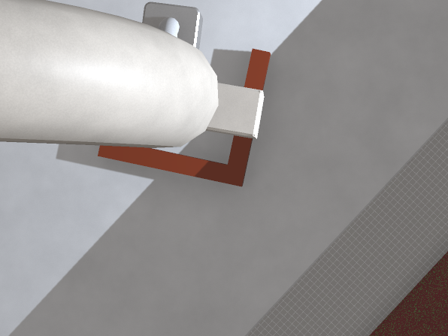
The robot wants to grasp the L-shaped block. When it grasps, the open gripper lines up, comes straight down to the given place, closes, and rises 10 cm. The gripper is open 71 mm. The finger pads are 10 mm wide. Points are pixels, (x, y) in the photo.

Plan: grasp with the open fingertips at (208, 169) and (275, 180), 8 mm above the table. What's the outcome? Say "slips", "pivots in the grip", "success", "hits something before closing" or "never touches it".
hits something before closing
